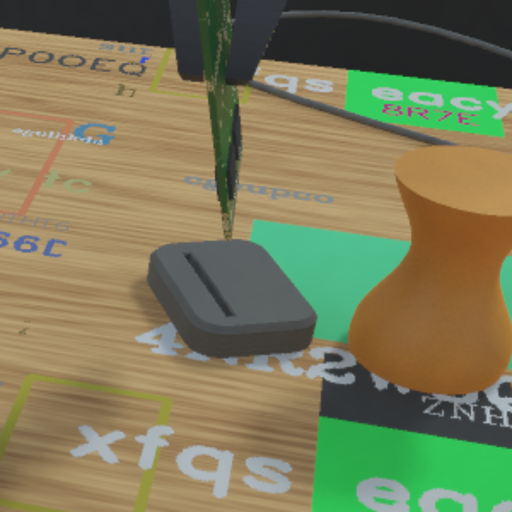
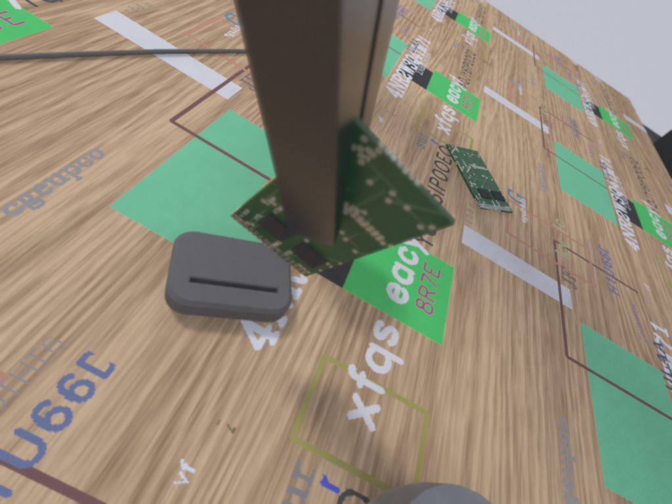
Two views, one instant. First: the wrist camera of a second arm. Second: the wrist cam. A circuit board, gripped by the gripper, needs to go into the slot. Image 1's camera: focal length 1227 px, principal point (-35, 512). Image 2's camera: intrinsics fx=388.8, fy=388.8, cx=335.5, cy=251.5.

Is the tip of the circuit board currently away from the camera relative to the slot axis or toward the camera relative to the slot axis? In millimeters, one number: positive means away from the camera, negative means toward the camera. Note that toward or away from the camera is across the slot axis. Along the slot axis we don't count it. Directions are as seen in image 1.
-5.0
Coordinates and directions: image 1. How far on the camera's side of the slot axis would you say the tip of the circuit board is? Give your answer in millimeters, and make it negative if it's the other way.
5.0
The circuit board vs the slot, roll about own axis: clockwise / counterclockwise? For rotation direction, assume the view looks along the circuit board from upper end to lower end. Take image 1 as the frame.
Clockwise
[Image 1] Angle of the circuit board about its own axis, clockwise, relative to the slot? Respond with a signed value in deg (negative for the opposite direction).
25
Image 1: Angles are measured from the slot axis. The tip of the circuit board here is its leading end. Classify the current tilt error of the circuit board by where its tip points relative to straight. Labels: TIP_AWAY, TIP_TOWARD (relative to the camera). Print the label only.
TIP_AWAY
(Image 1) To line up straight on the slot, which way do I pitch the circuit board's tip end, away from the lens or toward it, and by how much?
Toward the lens, 18°
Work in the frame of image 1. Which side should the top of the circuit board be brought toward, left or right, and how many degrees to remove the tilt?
Right, 12°
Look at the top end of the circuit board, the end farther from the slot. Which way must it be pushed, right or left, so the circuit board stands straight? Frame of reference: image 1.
Right
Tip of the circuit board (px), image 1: (234, 193)
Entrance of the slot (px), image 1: (208, 283)
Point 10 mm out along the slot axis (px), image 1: (214, 249)
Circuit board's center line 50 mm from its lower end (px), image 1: (215, 15)
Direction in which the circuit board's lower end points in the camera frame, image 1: [0.25, 0.57, 0.78]
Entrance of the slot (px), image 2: (236, 285)
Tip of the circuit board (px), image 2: (270, 246)
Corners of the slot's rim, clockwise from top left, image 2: (190, 276), (278, 288), (278, 292), (189, 281)
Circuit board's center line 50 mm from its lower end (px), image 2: (360, 197)
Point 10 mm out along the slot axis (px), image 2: (241, 271)
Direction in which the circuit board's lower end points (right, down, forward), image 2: [-0.58, 0.23, 0.79]
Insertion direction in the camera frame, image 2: [-0.40, 0.56, 0.72]
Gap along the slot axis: 28.1 mm
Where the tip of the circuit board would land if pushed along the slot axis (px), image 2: (250, 286)
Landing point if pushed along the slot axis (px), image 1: (216, 293)
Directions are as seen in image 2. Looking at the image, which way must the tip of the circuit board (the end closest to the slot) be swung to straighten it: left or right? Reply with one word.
right
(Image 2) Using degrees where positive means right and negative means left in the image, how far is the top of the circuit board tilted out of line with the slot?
16°
